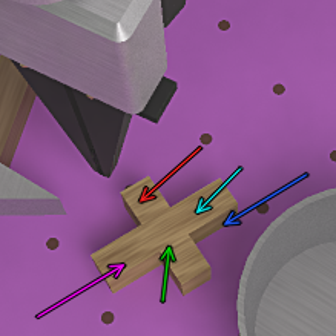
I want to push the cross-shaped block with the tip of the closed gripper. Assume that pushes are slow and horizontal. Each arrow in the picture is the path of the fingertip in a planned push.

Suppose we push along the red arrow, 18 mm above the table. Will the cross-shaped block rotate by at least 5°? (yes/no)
yes
